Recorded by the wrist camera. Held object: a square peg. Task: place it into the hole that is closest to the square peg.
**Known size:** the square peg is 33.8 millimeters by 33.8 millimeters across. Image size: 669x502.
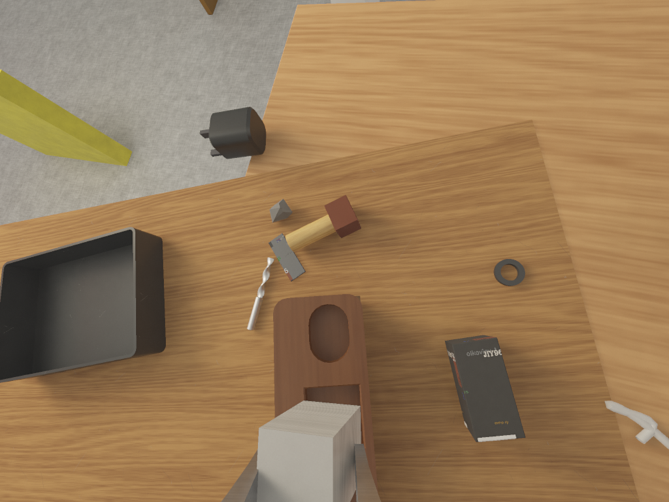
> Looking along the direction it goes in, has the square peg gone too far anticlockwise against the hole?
No
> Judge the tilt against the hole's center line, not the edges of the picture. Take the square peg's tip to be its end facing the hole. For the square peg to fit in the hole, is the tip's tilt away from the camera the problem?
No
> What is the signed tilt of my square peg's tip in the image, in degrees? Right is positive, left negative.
17°
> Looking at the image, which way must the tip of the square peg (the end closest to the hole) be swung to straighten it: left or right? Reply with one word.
left
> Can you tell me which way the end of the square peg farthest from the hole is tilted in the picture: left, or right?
Left
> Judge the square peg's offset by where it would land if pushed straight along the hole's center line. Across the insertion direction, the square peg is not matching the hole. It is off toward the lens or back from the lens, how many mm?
Toward the lens, 2 mm.
